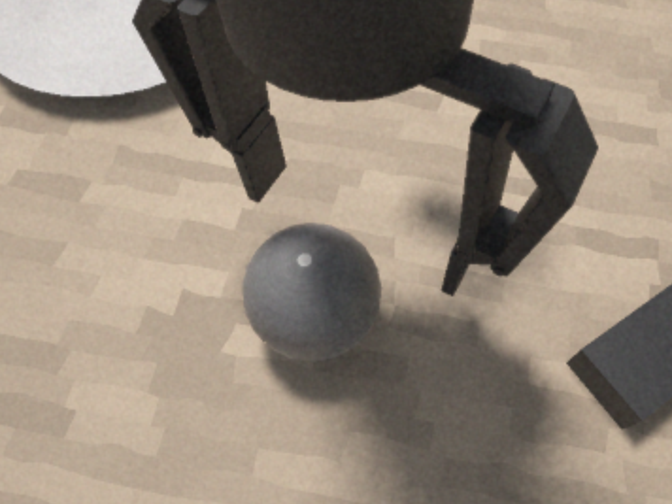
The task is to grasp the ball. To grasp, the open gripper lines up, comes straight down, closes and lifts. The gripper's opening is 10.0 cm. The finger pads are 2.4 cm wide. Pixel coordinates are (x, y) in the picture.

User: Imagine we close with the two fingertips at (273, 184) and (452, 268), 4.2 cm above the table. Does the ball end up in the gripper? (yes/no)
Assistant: no
